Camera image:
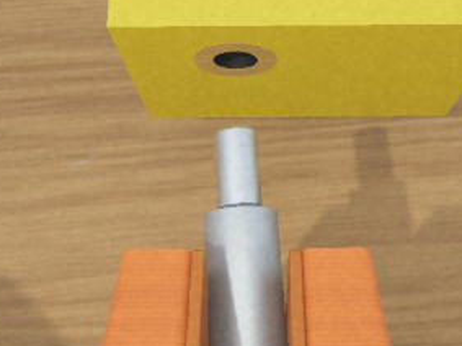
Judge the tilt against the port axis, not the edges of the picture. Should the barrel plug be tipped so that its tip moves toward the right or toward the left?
Its tip should move toward the right.
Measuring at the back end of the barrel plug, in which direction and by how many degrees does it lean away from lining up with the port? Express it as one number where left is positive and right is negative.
-4°
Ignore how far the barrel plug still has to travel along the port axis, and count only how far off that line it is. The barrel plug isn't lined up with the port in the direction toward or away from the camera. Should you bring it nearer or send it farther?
Farther
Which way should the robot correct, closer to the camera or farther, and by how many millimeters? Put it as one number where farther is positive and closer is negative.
+4.1 mm
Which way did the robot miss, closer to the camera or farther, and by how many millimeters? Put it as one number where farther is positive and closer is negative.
-4.1 mm
